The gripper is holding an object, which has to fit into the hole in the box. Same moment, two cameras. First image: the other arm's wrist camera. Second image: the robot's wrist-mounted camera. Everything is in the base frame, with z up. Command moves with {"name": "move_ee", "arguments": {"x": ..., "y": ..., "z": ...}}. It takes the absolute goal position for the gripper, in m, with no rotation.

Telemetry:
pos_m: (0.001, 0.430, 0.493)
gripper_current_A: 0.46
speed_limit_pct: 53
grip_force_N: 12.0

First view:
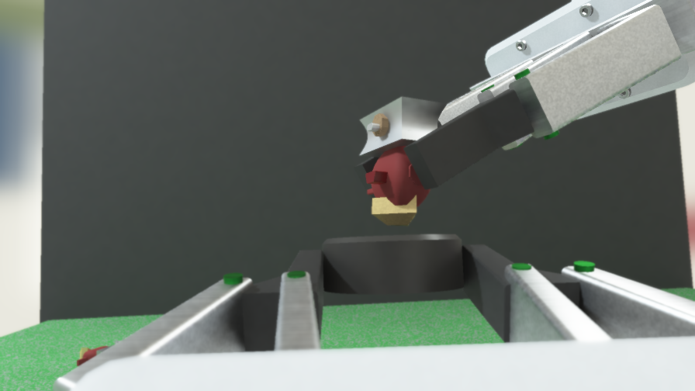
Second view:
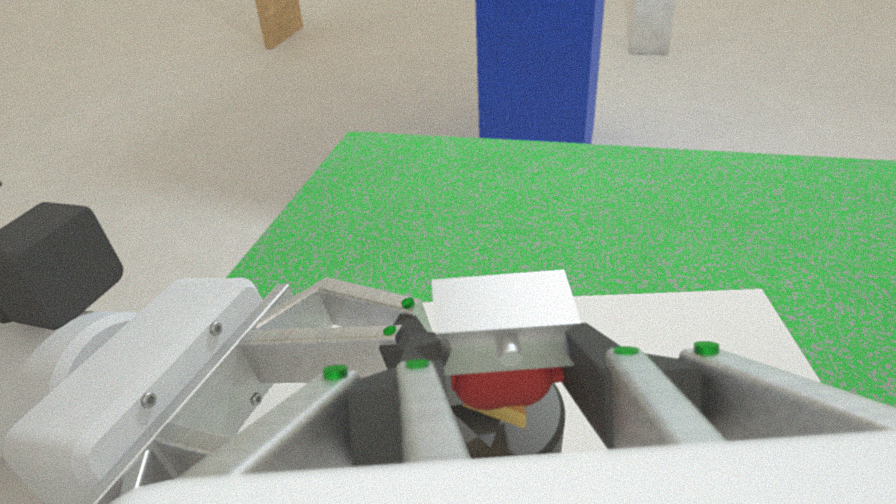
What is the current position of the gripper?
(0.001, 0.430, 0.493)
